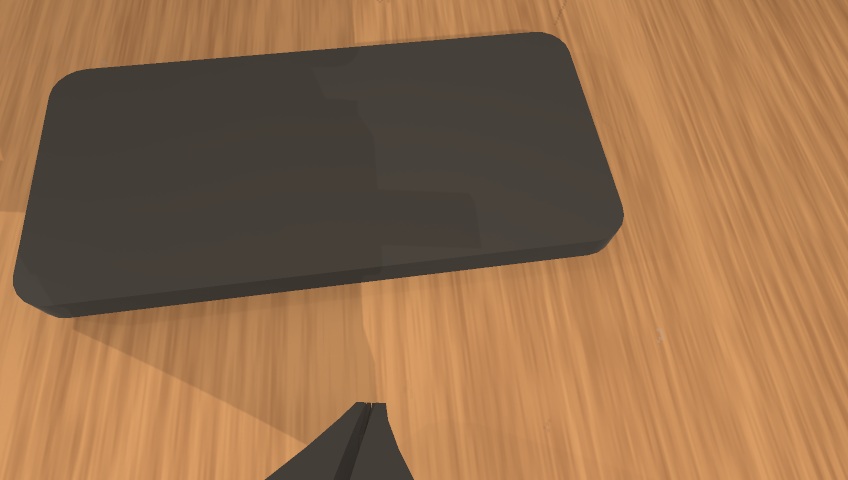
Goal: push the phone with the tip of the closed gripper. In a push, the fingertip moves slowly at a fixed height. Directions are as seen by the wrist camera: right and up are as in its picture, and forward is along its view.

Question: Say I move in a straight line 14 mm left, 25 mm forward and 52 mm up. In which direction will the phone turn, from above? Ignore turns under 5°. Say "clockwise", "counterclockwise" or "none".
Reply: none

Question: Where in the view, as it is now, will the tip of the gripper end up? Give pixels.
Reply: (327, 203)
